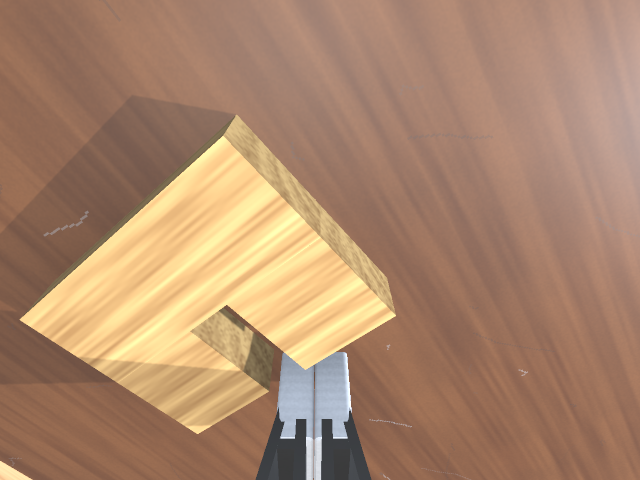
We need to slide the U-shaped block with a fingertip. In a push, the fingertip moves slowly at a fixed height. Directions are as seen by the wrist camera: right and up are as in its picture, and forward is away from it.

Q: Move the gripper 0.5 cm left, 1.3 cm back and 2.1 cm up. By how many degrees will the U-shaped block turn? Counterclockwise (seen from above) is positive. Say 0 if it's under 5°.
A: 13

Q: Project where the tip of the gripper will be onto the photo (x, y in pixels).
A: (296, 311)

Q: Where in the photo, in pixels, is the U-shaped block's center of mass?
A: (210, 294)

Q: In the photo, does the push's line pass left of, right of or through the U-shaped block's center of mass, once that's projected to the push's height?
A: Right of it

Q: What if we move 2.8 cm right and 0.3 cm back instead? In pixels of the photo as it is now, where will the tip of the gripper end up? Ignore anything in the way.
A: (409, 378)
